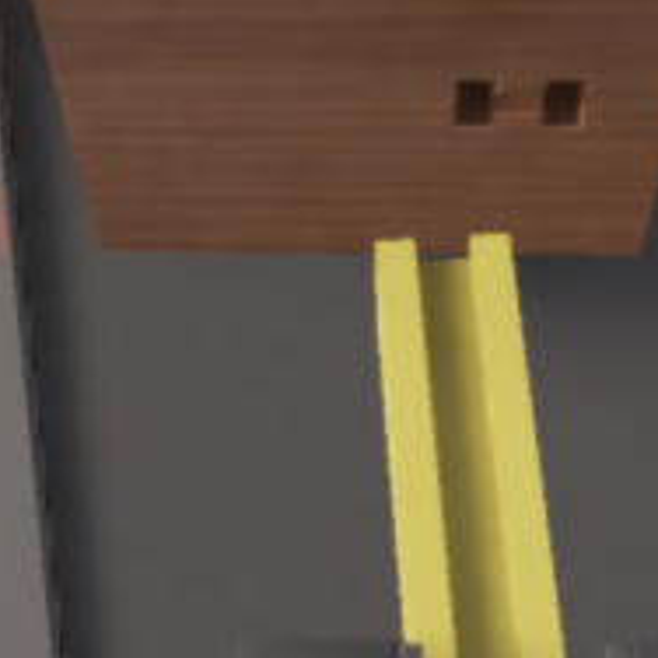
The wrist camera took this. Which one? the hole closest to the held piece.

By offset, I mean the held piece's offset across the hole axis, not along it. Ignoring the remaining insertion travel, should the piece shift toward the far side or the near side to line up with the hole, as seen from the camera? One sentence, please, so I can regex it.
It should shift toward the far side.

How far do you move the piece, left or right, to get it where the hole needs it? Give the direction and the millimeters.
5 mm right

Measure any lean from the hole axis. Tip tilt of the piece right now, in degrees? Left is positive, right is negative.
+5°

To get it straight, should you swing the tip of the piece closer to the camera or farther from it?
closer

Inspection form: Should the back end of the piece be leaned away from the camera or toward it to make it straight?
The back end should be leaned 18° away from the camera.

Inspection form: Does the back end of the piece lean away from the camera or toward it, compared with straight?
The back end leans 18° toward the camera.
